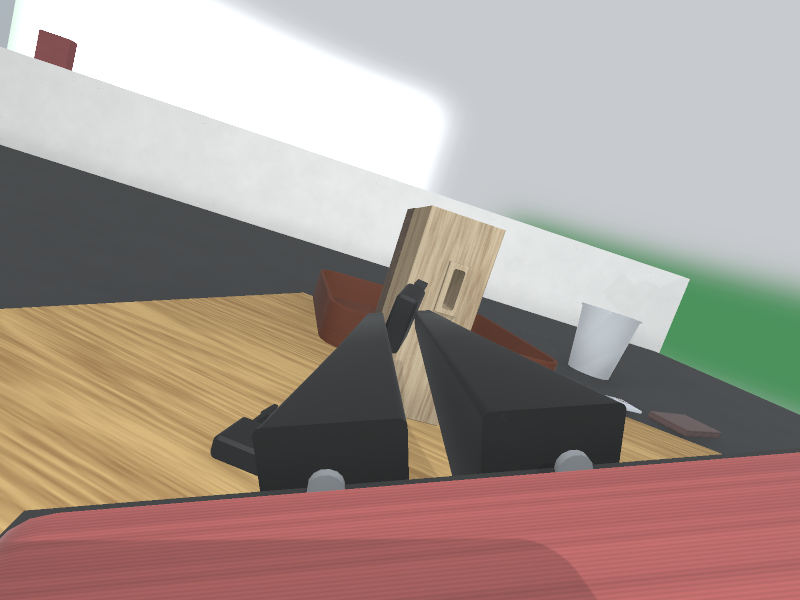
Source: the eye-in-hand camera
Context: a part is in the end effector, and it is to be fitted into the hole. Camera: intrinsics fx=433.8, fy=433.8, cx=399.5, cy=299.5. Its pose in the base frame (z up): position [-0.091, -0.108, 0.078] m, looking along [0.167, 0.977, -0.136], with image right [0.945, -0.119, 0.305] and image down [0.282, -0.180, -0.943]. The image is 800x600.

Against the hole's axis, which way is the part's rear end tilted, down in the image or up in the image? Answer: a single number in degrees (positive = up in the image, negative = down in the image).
-5

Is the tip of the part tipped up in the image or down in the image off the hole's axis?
Up

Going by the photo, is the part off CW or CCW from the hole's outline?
It's off 4° CW.

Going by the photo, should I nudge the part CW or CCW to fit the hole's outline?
Nudge it 4° CCW.
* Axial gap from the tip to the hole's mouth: 8.9 mm
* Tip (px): (416, 297)
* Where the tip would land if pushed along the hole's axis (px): (412, 294)
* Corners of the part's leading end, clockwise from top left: (418, 278), (428, 283), (414, 316), (404, 311)

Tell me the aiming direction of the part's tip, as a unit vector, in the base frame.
[0.29, 0.94, 0.19]

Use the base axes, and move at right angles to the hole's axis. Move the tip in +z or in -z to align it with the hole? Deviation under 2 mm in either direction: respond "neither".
+z

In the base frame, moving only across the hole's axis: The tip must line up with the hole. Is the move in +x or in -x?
+x

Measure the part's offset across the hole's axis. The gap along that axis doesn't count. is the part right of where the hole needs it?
no

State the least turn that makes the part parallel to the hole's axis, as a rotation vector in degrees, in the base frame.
[-11, 0, 17]

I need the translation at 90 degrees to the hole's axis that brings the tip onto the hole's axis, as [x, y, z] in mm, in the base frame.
[16.5, 0.0, 6.8]
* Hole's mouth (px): (453, 290)

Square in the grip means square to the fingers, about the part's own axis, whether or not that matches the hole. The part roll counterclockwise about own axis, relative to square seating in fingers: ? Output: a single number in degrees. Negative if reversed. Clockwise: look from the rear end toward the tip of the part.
-23

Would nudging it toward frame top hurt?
No
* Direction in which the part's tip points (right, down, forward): [0.22, -0.27, 0.94]

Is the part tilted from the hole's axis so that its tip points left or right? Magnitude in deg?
Right, 20°
